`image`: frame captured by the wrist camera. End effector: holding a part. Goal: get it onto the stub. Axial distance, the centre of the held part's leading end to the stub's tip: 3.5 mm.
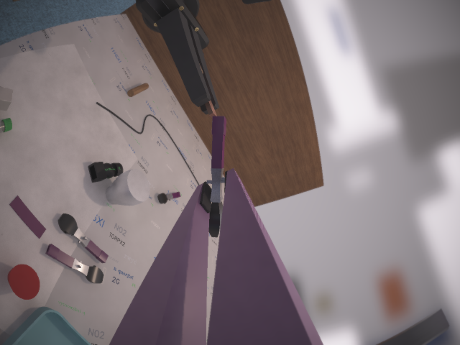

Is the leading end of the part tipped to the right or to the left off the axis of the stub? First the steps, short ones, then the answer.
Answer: Leading end at [219, 117]
50 mm back along its center line: [216, 191]
If it were straight, that would be at [246, 185]
The difference has a component of 30.9 px to the left
At about 1.57 px/mm, that's 30.9 / 1.57 = 19.7 mm
Its tail end leans asin(19.7 / 50) = 23° that way, so its leading end points to the right
Answer: Right
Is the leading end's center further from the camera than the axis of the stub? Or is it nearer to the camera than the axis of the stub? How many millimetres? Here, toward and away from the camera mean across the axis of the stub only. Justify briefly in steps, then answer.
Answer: Leading end at [219, 117], stub at [213, 116]
Gap along the axis ≈ 3.5 mm
Pushed straight on, it lands at [218, 113]
Its miss has a component of 0.8 px nearer to the camera
Scale that way ≈ 0.79 px/mm
Offset = 0.8 / 0.79 = 1.0 mm
Answer: 1.0 mm nearer
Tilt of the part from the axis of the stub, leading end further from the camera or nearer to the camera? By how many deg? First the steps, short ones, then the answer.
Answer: If it were straight, the part would be seen about 58° from end-on
It's seen about 80° from end-on
Its tail end leans 80 - 58 = 22° further from the camera, so its leading end points nearer to the camera
Answer: 22° nearer
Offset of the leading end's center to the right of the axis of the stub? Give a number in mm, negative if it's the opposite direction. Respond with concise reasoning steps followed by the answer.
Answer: Leading end at [219, 117], stub at [213, 116]
Gap along the axis ≈ 3.5 mm
Pushed straight on, it lands at [218, 113]
Its miss has a component of 5.4 px to the right
Scale that way ≈ 1.46 px/mm
Offset = 5.4 / 1.46 = 3.7 mm
Answer: 3.7
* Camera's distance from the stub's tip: 14.6 cm
